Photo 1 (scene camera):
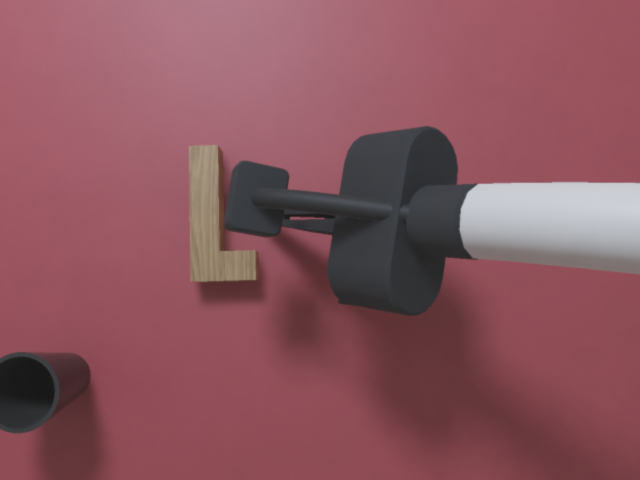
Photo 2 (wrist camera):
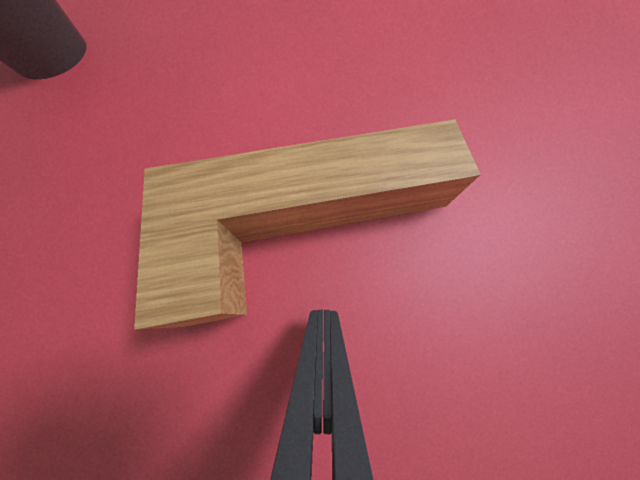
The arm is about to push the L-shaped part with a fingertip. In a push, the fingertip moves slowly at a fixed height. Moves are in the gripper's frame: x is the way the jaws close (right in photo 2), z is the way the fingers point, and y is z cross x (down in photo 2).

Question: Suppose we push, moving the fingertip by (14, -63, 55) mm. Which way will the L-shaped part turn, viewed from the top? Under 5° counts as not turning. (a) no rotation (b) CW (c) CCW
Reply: c

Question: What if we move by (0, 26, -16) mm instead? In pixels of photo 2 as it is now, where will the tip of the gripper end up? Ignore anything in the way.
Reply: (322, 408)

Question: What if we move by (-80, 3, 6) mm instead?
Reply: (121, 307)
